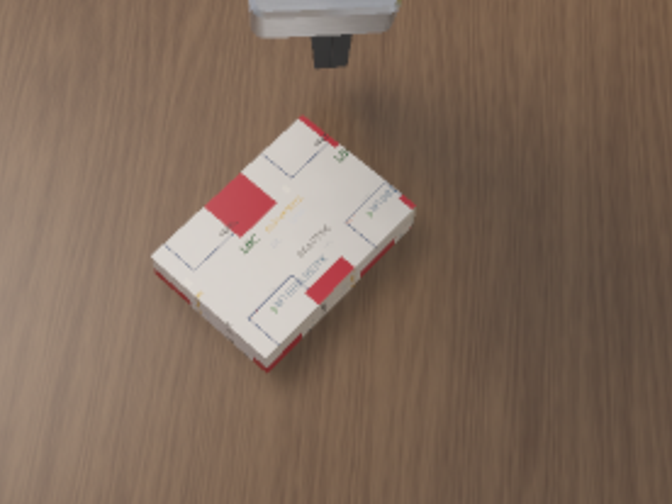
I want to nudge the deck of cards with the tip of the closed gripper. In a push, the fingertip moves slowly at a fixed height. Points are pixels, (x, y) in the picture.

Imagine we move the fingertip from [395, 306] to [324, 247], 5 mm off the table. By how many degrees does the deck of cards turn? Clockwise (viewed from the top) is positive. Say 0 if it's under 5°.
-15
